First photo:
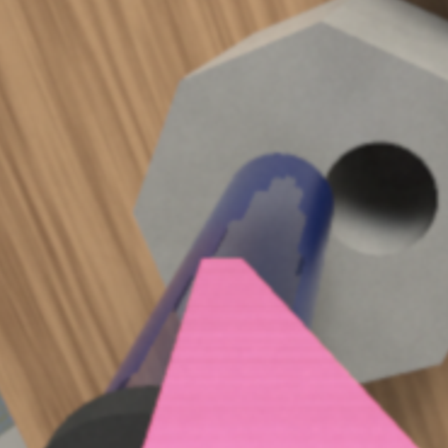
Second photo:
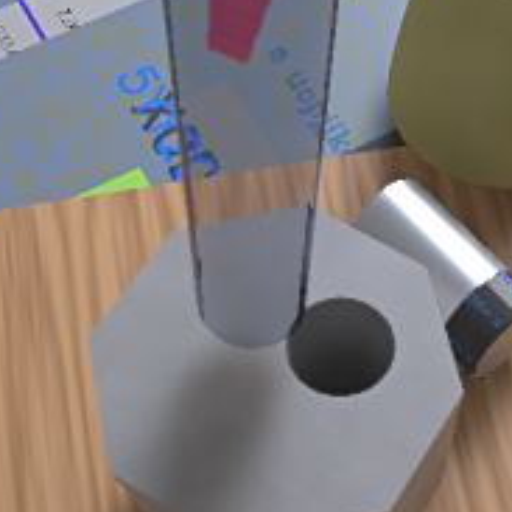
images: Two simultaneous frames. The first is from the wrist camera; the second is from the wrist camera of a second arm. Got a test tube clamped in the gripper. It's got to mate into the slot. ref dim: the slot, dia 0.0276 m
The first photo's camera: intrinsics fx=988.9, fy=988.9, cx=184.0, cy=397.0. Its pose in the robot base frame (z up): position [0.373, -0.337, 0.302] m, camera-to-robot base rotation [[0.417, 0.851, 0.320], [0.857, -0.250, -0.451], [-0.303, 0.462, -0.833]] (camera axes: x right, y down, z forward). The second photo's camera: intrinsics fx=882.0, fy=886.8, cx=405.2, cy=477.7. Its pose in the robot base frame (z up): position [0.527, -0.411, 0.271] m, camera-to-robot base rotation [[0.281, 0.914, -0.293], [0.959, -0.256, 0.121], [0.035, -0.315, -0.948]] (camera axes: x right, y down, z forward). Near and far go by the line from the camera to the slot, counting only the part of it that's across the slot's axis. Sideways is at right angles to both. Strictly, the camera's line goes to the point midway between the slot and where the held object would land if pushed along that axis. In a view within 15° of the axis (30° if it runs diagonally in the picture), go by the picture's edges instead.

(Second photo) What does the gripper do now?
Swing the test tube's tail end 7° left, pivoting on its tip. Shift the test tube 19.6 mm right and 7.7 mm closer to the camera. Then push it straight in.
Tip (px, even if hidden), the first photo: (278, 207)
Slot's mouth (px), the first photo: (378, 199)
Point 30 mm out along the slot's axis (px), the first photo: (358, 241)
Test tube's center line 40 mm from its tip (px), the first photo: (257, 262)
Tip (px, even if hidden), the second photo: (251, 302)
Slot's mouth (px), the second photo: (340, 346)
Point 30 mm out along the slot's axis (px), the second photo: (336, 283)
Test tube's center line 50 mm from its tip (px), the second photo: (251, 160)
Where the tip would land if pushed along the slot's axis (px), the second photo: (258, 330)
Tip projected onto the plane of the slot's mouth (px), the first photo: (291, 190)
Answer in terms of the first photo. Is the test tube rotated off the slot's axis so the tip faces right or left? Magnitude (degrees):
Left, 5°
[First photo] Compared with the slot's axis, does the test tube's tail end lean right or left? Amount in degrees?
Right, 5°
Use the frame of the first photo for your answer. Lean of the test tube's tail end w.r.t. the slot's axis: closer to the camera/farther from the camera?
Closer
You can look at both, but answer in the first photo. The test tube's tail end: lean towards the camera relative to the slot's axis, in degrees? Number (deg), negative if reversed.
+5
